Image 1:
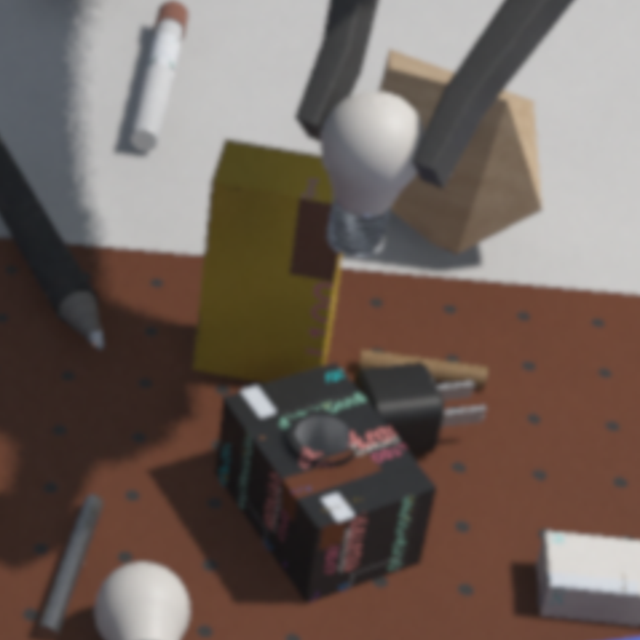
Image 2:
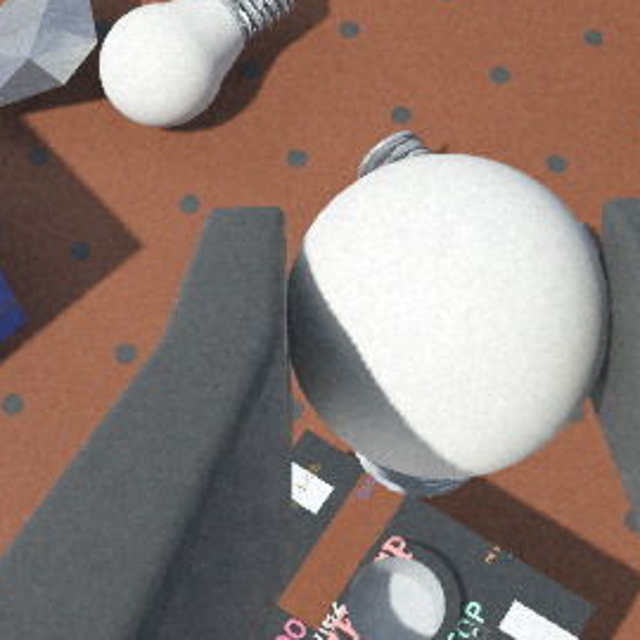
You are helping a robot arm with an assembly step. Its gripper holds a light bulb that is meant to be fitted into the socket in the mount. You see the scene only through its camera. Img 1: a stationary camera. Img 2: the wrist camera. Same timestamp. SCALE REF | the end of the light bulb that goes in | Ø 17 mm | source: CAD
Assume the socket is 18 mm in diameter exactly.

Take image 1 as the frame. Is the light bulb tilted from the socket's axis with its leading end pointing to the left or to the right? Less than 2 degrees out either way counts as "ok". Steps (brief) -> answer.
Leading end at (355, 240)
50 mm back along its center line: (380, 103)
If it were straight, that would be at (377, 101)
The difference has a component of 3.3 px to the right
At about 3.62 px/mm, that's 3.3 / 3.62 = 0.9 mm
Its rear end leans asin(0.9 / 50) = 1° that way, so its leading end points to the left
So: ok
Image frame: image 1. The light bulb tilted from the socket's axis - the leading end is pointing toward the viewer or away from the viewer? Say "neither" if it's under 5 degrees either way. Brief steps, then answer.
If it were straight, the light bulb would be seen about 51° from end-on
It's seen about 51° from end-on
Its rear end leans 51 - 51 = 0°
So: neither
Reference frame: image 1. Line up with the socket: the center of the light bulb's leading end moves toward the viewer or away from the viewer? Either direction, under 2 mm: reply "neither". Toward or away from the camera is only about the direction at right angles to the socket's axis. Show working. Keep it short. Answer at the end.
Leading end at (355, 240), socket at (323, 435)
Gap along the axis ≈ 87.9 mm
Pushed straight in, it lands at (322, 450)
Its miss has a component of 15.3 px toward the viewer
Scale that way ≈ 2.15 px/mm
Offset = 15.3 / 2.15 = 7.1 mm
So: away
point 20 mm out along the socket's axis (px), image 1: (330, 390)
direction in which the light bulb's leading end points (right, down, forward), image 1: [-0.06, 0.74, 0.67]
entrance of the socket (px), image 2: (395, 604)
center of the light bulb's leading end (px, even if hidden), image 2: (421, 430)
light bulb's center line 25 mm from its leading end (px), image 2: (437, 356)
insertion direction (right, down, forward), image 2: [-0.04, 0.38, 0.92]
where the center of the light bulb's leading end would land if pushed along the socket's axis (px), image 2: (380, 569)
